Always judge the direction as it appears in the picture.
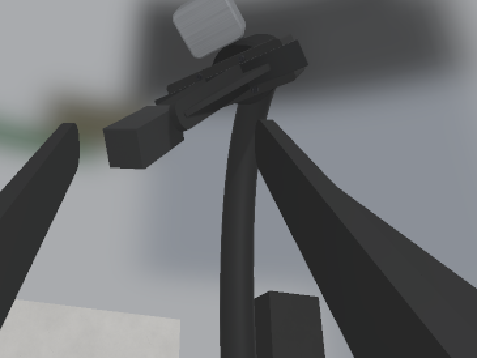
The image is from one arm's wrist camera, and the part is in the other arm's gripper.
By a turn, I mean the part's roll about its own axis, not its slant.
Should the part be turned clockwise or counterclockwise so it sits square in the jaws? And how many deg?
counterclockwise, 17.4°
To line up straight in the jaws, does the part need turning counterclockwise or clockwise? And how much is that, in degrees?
counterclockwise, 17.4°
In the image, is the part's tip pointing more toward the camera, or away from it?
toward
